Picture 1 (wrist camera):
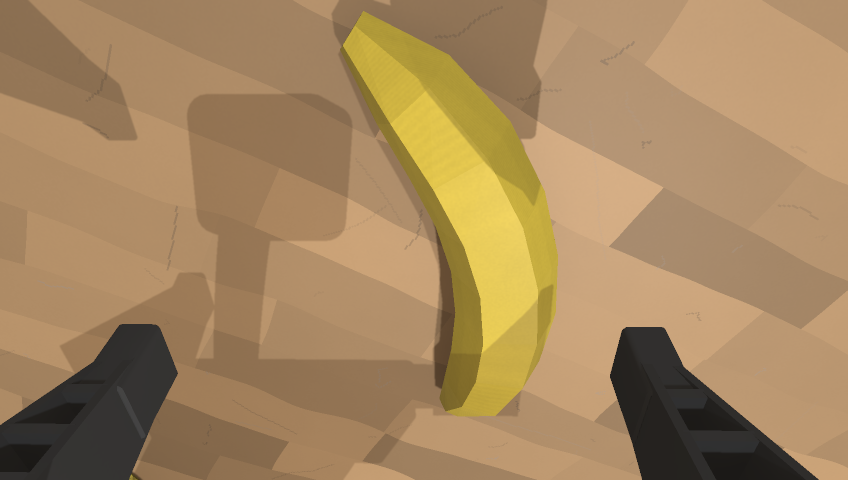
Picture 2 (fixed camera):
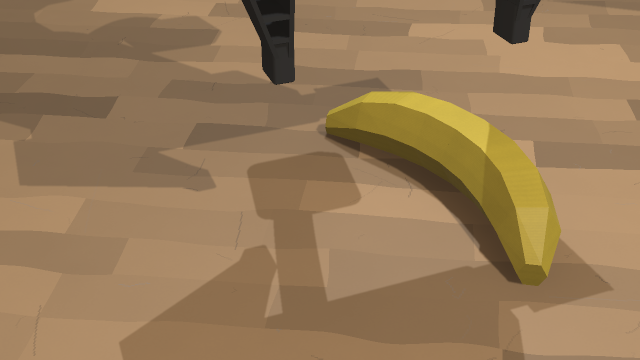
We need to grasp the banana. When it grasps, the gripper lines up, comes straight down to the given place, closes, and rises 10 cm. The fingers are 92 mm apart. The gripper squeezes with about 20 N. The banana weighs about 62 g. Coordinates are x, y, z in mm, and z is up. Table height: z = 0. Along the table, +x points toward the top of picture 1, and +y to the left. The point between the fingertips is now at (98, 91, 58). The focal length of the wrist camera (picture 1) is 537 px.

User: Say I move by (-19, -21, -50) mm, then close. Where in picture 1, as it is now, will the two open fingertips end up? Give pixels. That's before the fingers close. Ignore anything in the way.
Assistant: (322, 274) and (628, 275)

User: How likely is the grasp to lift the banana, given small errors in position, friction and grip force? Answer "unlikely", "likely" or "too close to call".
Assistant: likely

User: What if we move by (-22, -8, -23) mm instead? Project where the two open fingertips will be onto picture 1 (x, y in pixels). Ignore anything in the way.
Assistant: (258, 346) and (605, 348)

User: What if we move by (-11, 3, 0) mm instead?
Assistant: (170, 384) and (591, 387)

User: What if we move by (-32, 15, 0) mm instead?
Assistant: (146, 442) and (526, 446)

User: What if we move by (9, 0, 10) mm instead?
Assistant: (136, 354) and (638, 357)

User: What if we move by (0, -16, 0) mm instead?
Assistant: (248, 348) and (695, 351)

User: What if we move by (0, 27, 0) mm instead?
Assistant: (42, 347) and (482, 350)
